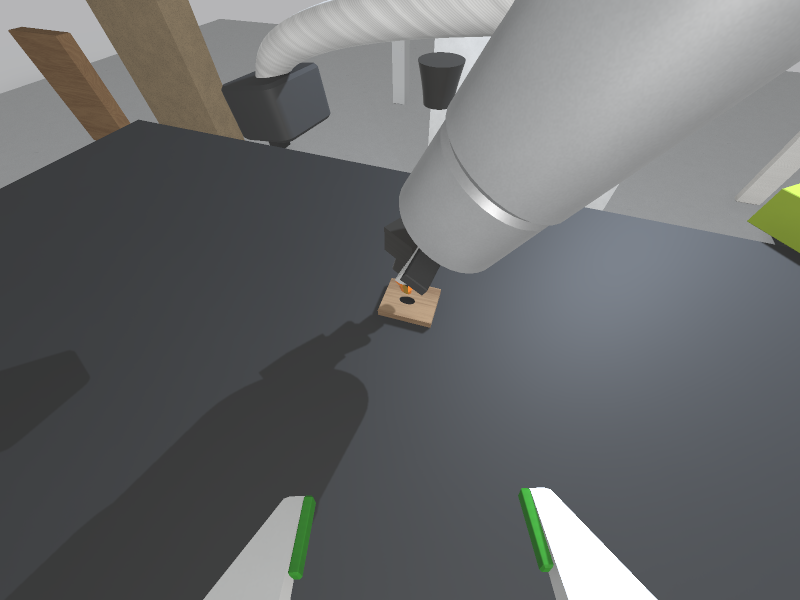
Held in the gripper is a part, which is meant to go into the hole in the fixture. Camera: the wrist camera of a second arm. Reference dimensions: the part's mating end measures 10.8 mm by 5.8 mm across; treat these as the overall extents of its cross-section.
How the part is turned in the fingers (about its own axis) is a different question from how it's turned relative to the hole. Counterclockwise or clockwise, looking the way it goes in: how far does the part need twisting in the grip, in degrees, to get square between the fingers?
counterclockwise, 22.6 degrees
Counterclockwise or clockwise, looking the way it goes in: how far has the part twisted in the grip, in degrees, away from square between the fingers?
clockwise, 22.6 degrees
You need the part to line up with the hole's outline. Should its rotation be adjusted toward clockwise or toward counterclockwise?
It should be adjusted toward counterclockwise.
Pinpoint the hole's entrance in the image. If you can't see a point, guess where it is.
(407, 300)
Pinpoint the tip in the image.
(405, 289)
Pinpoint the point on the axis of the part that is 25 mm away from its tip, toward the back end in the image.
(406, 265)
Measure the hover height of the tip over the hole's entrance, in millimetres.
11.7
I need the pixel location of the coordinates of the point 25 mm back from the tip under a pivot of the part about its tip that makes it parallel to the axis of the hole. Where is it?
(405, 265)
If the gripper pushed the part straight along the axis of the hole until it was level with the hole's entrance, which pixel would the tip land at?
(405, 299)
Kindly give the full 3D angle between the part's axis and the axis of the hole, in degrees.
1.9
